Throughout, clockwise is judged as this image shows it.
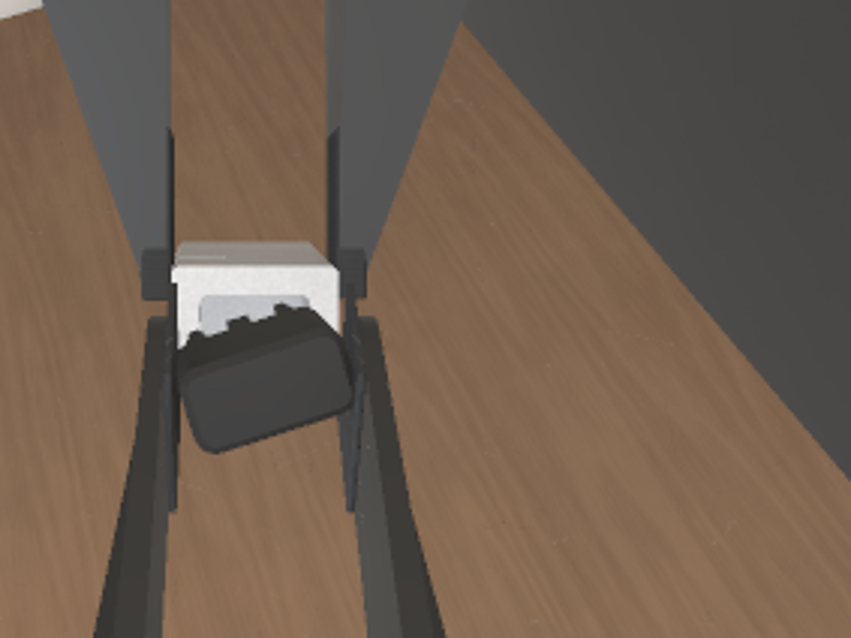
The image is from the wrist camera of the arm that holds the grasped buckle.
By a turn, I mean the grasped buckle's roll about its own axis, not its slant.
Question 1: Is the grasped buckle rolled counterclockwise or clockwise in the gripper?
counterclockwise
